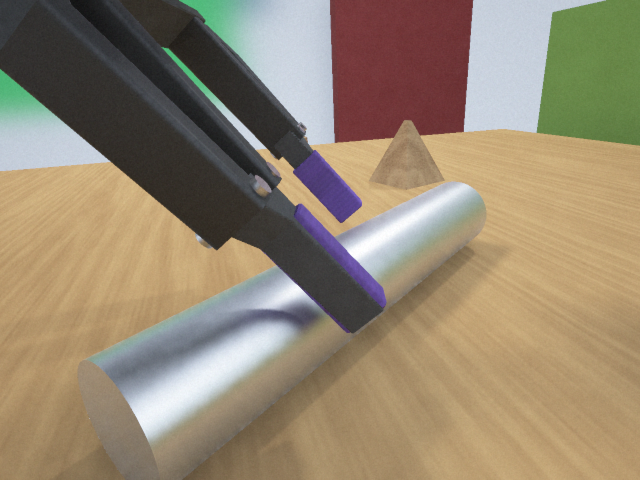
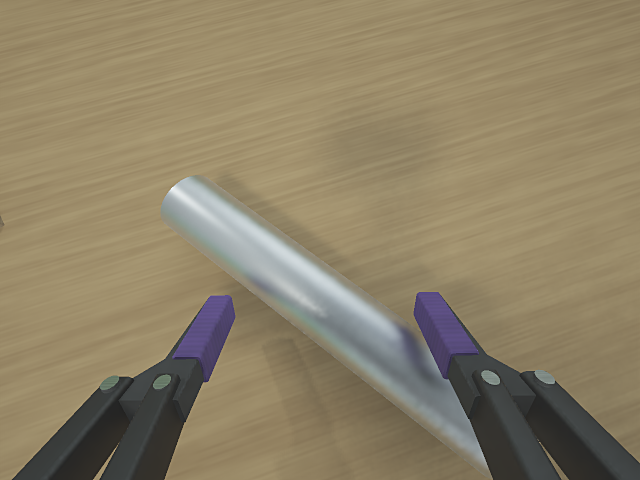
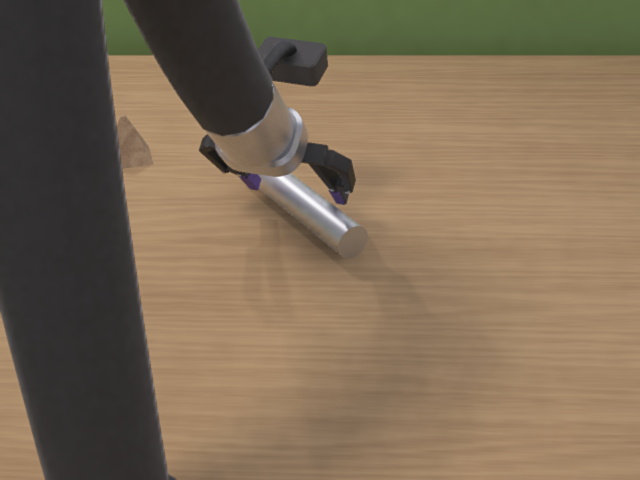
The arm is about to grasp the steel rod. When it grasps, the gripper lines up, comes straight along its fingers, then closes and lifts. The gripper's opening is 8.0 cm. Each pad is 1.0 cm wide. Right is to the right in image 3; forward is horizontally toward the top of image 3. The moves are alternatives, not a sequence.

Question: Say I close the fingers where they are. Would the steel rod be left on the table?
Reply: Yes.

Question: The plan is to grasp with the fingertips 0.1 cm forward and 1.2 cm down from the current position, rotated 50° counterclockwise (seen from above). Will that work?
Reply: Yes.
